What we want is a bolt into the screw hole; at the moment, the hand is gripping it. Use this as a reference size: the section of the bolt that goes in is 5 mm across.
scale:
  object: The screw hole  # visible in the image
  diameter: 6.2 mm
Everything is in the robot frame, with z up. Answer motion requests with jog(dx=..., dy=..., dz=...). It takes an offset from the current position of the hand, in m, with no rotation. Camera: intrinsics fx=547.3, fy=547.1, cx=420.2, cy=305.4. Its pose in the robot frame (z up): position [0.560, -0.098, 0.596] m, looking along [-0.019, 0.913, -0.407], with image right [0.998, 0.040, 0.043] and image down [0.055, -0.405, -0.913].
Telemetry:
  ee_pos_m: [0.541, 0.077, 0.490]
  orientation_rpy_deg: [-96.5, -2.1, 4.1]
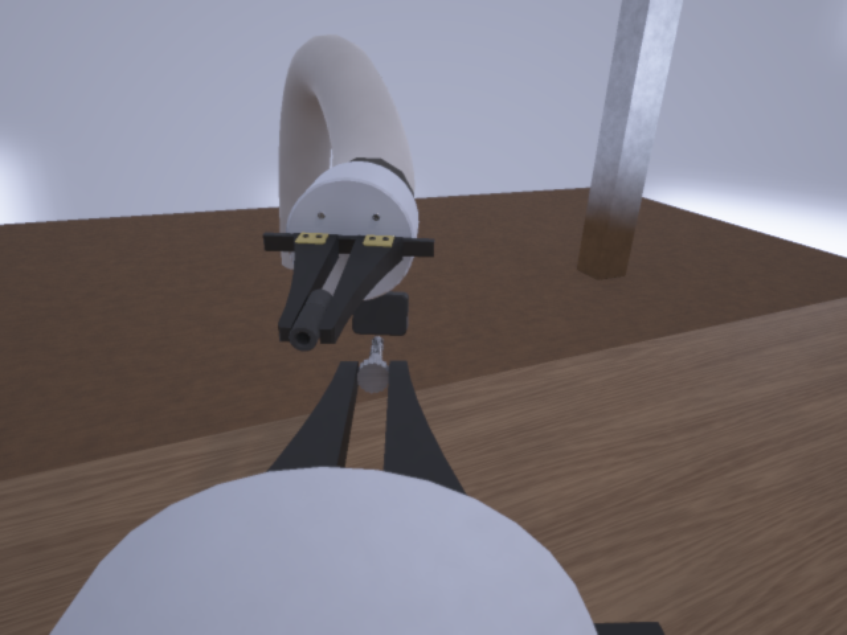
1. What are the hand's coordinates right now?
[0.541, 0.077, 0.490]
